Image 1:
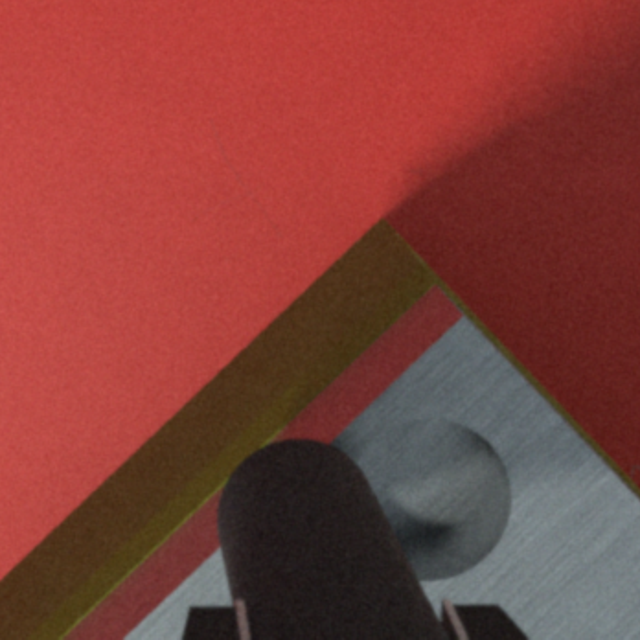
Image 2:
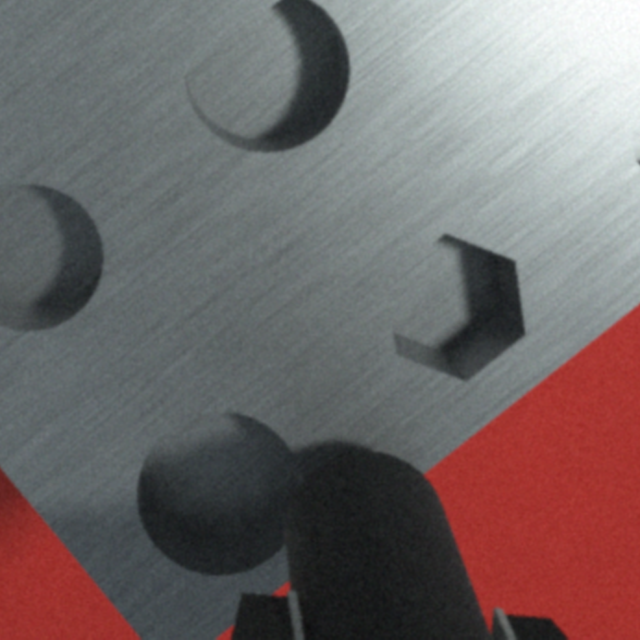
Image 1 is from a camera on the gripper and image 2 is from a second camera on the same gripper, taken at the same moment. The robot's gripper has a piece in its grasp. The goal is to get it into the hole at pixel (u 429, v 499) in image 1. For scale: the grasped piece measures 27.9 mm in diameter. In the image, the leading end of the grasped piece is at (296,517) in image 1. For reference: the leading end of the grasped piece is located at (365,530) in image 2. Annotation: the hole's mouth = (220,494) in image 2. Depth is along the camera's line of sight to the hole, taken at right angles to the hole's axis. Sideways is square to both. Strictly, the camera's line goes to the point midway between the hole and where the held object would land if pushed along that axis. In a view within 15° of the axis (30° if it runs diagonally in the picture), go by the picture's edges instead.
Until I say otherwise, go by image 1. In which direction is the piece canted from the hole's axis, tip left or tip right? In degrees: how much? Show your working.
Tip at (296,517)
30 mm back along its center line: (330,612)
If it were straight, that would be at (322,613)
The difference has a component of 7.1 px right
At about 6.75 px/mm, that's 7.1 / 6.75 = 1.1 mm
Its tail end leans asin(1.1 / 30) = 2° that way, so its tip points left
Final answer: left, 2°

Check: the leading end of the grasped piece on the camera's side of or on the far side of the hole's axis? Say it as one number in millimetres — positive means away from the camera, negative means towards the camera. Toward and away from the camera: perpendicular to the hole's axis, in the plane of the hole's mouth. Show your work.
Image 1: tip at (296,517), hole at (429,499)
Image 2: tip at (365,530), hole at (220,494)
Let g be the gap along the axis, d the offset away from image 1's camera, and s the offset to the right in image 1
s ≈ -22.9 mm
In image 1 it looks -7.1 mm out along the axis: 0.46 g + 0.88 d + 0.09 s = -7.1
In image 2 it looks 7.4 mm out along the axis: 0.42 g - 0.89 d + 0.2 s = 7.4
Solving: g = 7.8 mm, d = -9.8 mm
Final answer: -9.8

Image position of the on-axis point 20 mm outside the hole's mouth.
(458,555)

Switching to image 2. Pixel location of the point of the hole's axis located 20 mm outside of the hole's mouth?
(223,549)

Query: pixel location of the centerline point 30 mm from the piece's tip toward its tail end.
(387,627)

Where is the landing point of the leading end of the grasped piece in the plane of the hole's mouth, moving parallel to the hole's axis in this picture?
(359,509)

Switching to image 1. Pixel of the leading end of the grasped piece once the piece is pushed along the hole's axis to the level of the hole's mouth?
(291,497)
